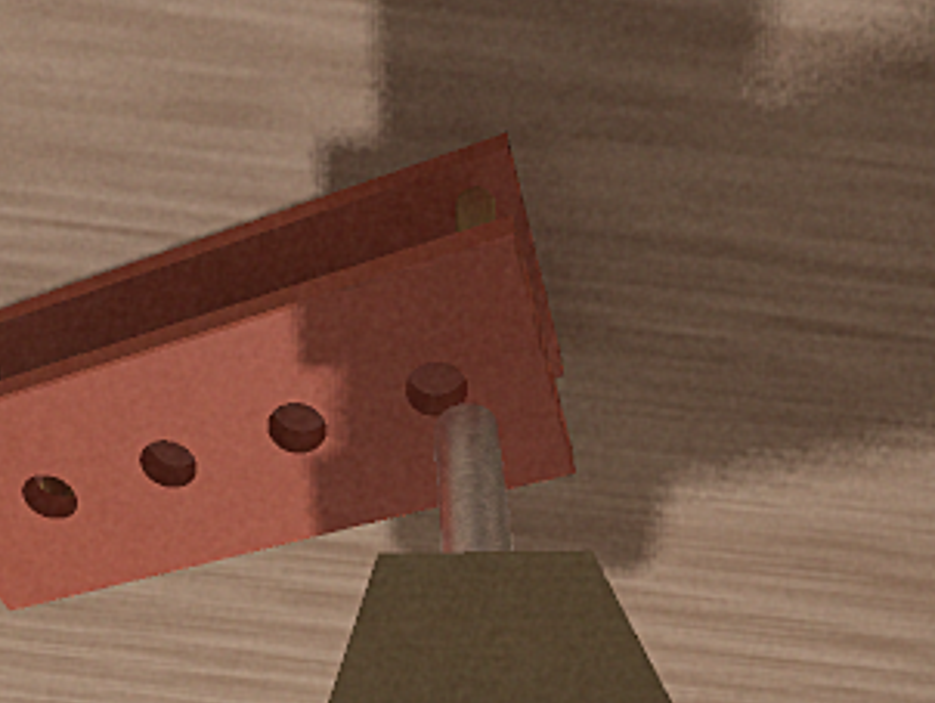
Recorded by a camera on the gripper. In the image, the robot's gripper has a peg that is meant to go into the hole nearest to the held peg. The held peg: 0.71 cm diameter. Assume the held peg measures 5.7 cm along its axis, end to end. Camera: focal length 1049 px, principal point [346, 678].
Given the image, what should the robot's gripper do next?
Tilt the peg's back end 3° left and 4° toward the camera, pivoting on its leading end. Shift the peg 3.4 mm left. Then guide it straight in.

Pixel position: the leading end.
[465, 429]

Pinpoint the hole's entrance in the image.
[436, 389]

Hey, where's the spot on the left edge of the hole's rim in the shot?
[405, 390]

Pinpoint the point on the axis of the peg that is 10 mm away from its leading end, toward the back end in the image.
[471, 489]

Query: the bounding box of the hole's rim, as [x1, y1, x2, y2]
[405, 361, 467, 416]

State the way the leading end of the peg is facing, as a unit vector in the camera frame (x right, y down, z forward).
[0.01, -0.78, 0.62]

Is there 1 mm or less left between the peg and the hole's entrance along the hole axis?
No

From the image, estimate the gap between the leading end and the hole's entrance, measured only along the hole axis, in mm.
8.8 mm

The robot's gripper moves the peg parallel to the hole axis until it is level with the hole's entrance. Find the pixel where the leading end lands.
[465, 386]
